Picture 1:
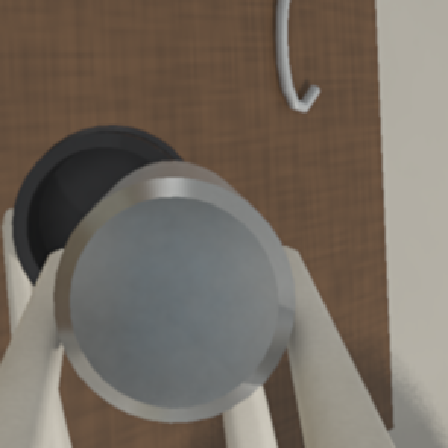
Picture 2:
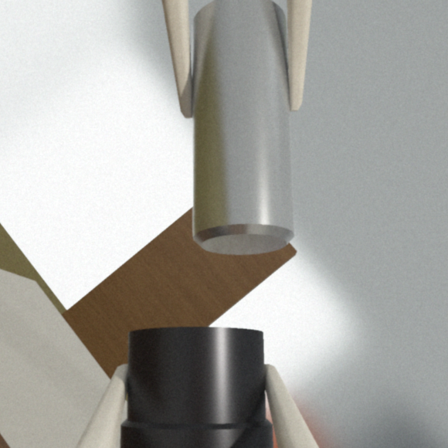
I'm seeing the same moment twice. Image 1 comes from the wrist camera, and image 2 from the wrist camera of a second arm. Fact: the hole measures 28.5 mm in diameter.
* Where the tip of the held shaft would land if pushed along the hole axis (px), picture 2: (245, 332)
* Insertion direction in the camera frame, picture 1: [0.03, 0.07, 1.00]
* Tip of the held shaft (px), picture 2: (243, 245)
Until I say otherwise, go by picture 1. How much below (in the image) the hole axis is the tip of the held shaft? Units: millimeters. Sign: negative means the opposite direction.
0.5
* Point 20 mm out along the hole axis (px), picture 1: (97, 236)
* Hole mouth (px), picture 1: (104, 225)
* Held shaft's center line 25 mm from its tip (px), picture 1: (173, 258)
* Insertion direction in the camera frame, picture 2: [0.00, 0.98, -0.18]
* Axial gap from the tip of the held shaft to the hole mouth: 22.2 mm
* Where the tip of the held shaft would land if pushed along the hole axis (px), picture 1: (172, 228)
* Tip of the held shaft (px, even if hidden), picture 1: (172, 240)
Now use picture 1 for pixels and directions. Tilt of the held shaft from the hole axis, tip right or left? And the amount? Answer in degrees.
0°
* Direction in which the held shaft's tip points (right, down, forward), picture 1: [0.03, 0.07, 1.00]
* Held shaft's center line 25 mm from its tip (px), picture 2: (241, 152)
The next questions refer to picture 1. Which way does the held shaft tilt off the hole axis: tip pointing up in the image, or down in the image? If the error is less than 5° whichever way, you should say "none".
none
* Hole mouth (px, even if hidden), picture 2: (195, 333)
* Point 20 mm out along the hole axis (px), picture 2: (195, 255)
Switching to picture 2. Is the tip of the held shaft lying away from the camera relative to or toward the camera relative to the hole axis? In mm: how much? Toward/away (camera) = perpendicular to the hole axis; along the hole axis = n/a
1.7 mm toward
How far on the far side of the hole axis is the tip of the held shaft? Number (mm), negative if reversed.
-1.7
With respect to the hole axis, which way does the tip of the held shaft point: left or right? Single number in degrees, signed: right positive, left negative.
0
